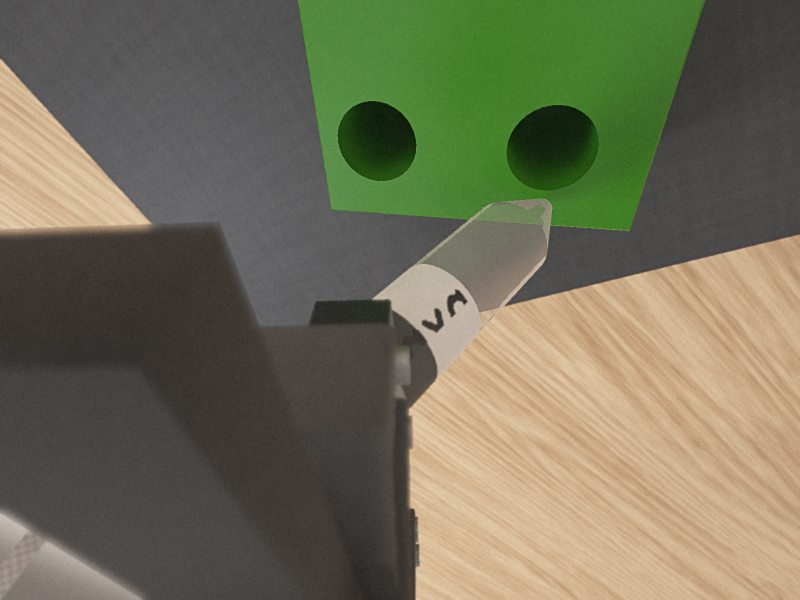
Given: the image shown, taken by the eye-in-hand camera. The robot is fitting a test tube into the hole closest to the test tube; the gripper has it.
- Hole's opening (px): [551, 150]
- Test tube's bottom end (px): [543, 207]
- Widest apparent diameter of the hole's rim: 95 px
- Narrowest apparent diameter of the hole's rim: 82 px
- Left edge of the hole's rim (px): [506, 156]
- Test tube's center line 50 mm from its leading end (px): [446, 298]
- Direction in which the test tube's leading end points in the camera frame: [0.64, -0.55, 0.54]
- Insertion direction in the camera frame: [0.22, -0.64, 0.74]
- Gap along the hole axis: 4.0 mm
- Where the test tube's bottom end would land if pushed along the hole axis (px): [543, 200]
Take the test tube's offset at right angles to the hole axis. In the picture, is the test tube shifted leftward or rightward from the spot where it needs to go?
It's shifted leftward.
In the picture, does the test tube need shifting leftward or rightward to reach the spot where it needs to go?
It needs shifting rightward.
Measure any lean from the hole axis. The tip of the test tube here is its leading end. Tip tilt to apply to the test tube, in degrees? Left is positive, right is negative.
+27°
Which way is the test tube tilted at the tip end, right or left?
Right
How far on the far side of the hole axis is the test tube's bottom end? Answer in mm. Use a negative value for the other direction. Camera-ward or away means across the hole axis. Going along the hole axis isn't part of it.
+15.6
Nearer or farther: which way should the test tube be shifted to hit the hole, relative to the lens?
Nearer
